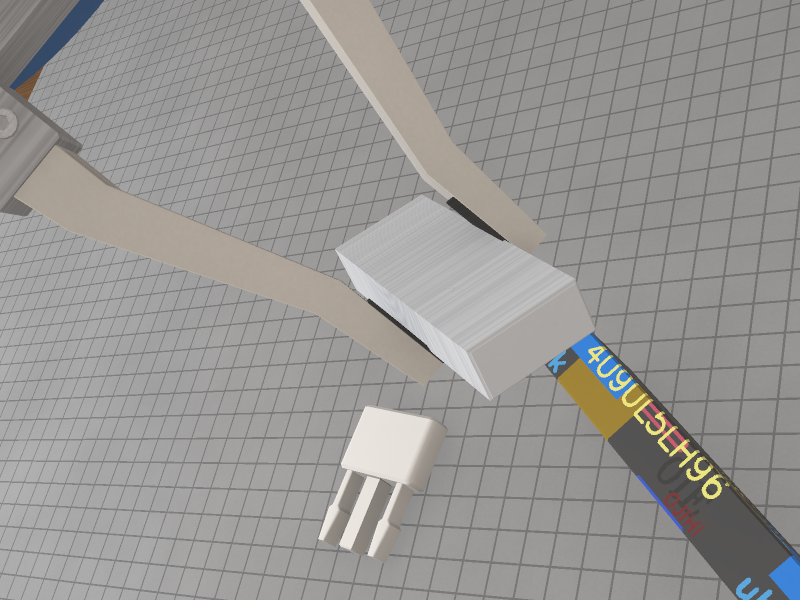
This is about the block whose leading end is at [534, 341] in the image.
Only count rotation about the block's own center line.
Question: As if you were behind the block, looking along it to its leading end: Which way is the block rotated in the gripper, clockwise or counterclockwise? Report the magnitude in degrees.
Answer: 21 degrees counterclockwise

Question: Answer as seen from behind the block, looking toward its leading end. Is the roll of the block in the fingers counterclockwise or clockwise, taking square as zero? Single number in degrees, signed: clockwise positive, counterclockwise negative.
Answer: -21

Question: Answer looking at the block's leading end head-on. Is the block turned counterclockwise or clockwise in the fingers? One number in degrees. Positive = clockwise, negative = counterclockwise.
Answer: 21
